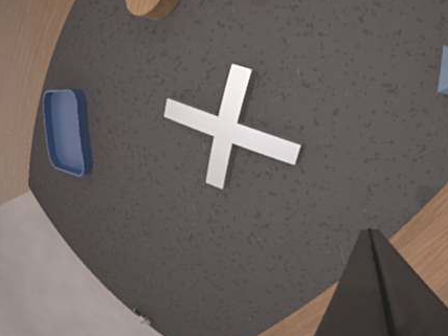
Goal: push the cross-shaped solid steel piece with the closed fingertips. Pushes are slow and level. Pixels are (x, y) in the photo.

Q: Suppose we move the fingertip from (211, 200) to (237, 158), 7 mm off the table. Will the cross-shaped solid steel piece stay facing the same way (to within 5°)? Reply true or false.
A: false
